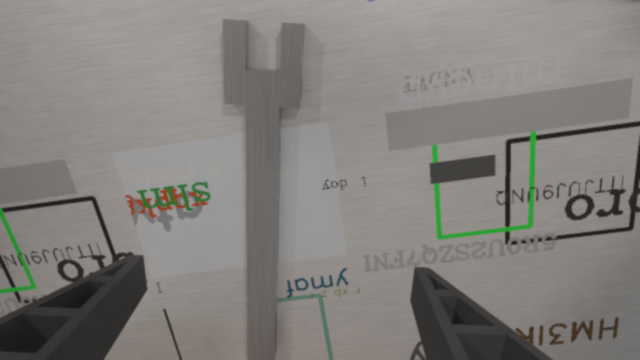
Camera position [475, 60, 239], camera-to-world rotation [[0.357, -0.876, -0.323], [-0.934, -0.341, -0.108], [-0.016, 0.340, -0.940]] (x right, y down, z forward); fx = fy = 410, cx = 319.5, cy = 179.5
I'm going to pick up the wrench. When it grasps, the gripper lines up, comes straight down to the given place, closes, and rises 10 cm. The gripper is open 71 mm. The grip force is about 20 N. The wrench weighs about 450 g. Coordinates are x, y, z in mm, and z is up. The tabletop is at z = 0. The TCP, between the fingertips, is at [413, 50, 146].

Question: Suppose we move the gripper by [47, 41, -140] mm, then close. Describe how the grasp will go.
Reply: It swings in the fingers, since they grip too far from its center of mass.
